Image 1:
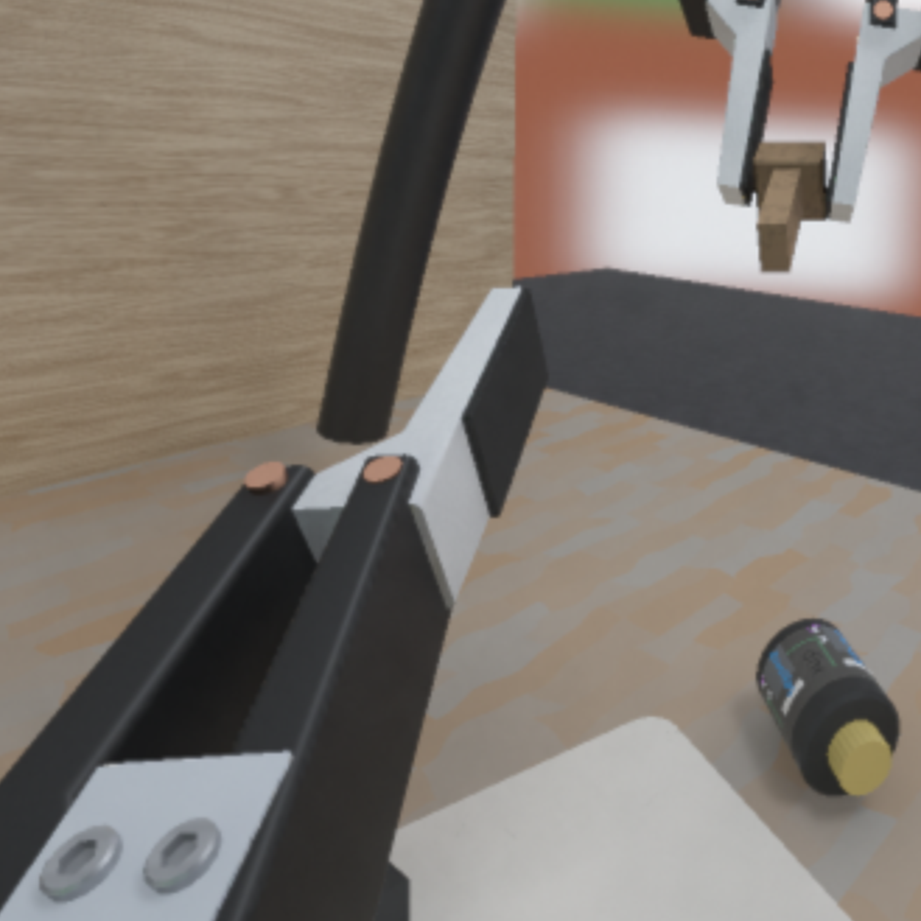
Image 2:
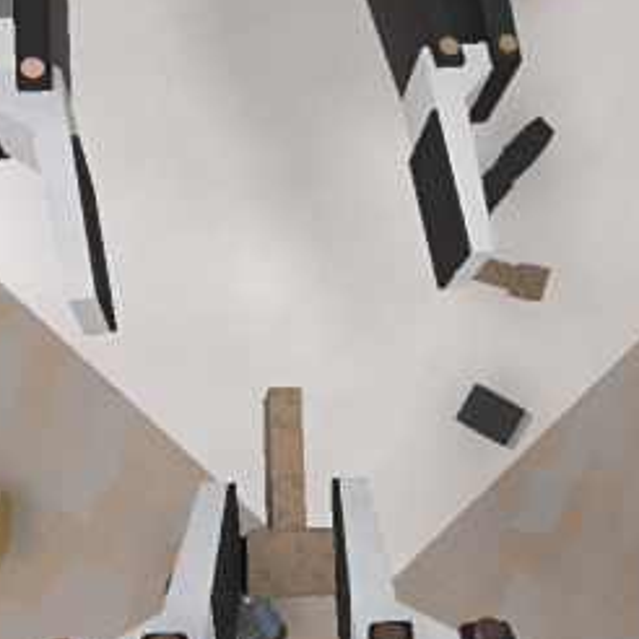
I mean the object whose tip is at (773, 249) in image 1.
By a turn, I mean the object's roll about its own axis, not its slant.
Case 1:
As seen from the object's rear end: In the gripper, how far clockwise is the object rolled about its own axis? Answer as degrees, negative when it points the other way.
10

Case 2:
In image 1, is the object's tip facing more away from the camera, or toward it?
Toward

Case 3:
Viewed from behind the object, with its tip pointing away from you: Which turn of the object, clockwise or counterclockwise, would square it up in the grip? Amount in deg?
Counterclockwise, 10 degrees

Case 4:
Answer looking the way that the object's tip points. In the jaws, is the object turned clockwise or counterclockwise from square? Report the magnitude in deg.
Clockwise, 10 degrees

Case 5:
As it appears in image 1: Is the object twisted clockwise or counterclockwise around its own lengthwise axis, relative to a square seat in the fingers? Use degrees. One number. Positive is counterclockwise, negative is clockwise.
10
